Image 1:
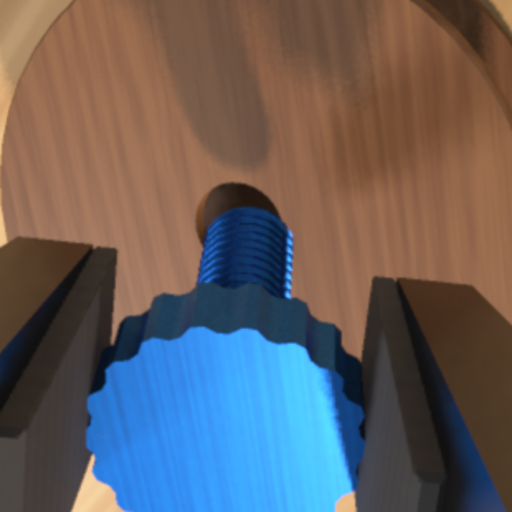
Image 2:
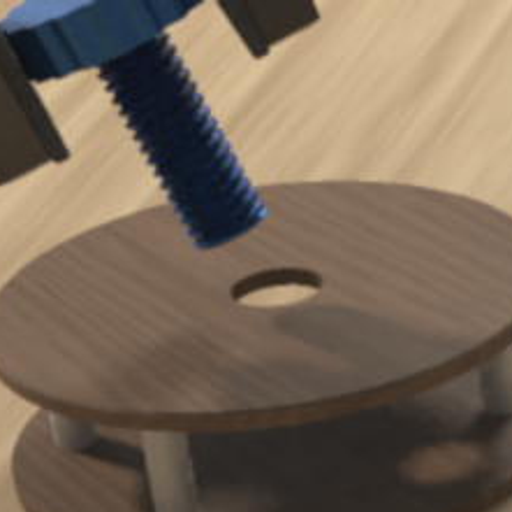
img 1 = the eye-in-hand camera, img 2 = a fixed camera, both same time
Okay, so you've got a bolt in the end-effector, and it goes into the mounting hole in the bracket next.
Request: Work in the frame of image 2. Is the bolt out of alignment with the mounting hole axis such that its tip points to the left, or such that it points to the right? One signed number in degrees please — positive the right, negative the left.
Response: 19

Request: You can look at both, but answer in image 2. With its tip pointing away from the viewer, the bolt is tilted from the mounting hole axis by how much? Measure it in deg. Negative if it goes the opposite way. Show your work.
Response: If it were straight, the bolt would be seen about 68° from end-on
It's seen about 75° from end-on
Its rear end leans 75 - 68 = 7° away from the viewer, so its tip points toward the viewer
Answer: -7

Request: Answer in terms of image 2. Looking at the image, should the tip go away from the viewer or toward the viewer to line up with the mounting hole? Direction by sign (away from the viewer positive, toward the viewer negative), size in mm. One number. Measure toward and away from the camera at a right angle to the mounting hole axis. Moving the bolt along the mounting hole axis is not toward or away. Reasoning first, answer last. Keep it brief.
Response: Image 2: tip at [231, 230], mounting hole at [276, 286]
Image 1: tip at [248, 244], mounting hole at [238, 227]
Let g be the gap along the axis, d the offset away from image 2's camera, and s the offset to the right in image 2
s ≈ -4.2 mm
In image 2 it looks 7.3 mm out along the axis: 0.92 g + 0.39 d = 7.3
In image 1 it looks 0.3 mm out along the axis: 0.48 g + 0.75 d + 0.46 s = 0.3
Solving: g = 9.2 mm, d = -2.9 mm
Answer: 2.9
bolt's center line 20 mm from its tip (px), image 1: [235, 353]
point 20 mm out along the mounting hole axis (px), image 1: [167, 287]
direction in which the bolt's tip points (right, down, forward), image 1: [0.05, -0.50, 0.86]
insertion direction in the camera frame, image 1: [0.34, -0.31, 0.89]
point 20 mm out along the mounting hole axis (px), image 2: [251, 130]
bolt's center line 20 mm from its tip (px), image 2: [147, 80]
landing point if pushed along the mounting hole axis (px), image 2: [243, 300]
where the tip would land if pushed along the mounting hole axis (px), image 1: [276, 218]
